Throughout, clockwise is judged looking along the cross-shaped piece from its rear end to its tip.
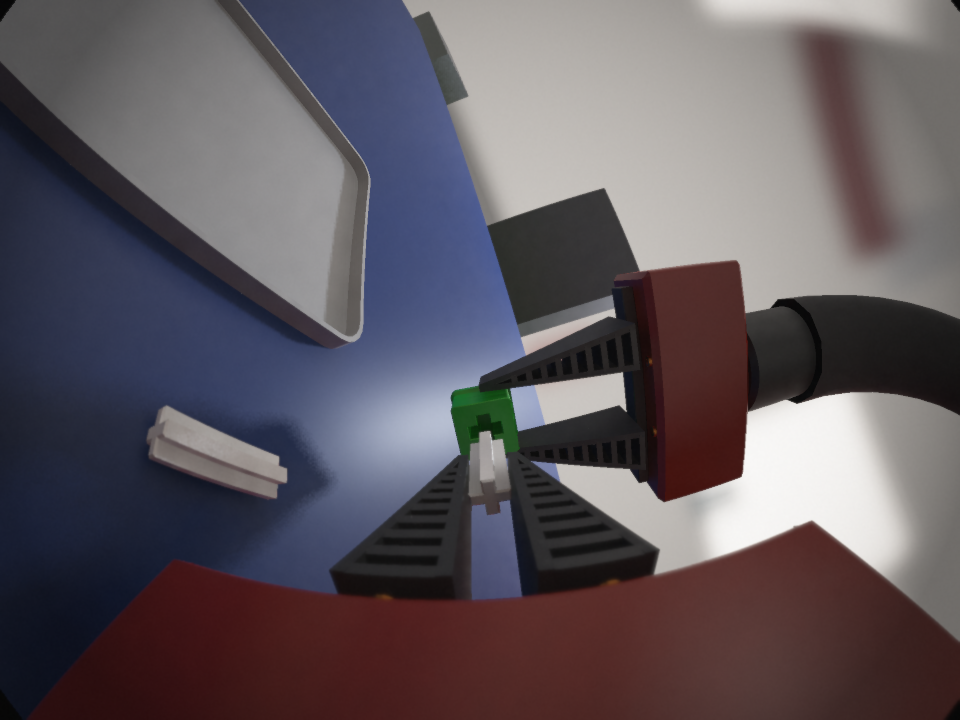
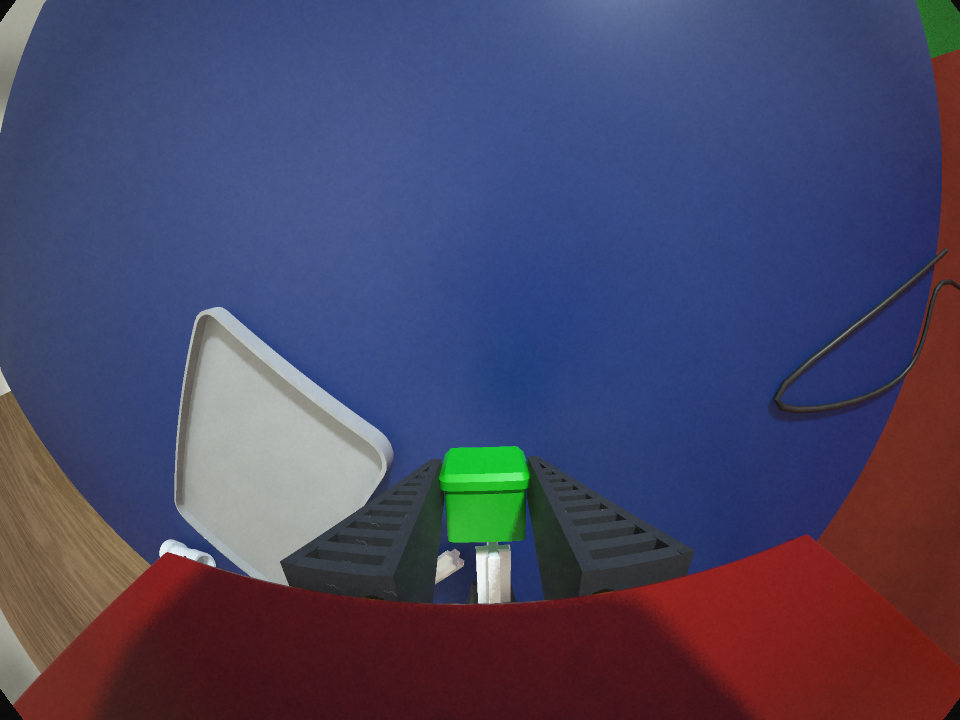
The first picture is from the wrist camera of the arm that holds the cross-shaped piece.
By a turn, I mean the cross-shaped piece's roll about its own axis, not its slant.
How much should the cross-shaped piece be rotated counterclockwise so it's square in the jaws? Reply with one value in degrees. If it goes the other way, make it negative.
-6

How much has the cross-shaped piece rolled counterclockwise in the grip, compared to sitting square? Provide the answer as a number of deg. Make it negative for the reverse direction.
6
